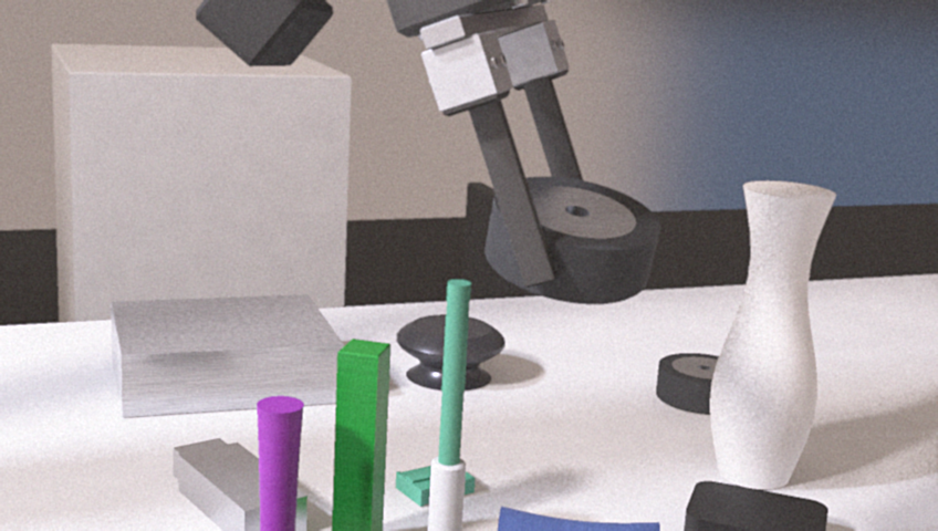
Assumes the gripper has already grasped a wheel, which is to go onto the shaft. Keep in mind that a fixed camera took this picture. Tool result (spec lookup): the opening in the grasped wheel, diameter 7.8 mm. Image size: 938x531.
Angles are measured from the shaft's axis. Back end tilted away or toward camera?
toward
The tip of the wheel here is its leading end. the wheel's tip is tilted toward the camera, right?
no
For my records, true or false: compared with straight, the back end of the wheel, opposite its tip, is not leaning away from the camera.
True
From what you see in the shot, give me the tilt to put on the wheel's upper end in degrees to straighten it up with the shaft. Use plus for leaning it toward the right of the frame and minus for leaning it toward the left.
-6°
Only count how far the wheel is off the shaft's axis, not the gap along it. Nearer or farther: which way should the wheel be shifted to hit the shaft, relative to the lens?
Nearer
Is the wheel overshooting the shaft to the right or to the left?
right
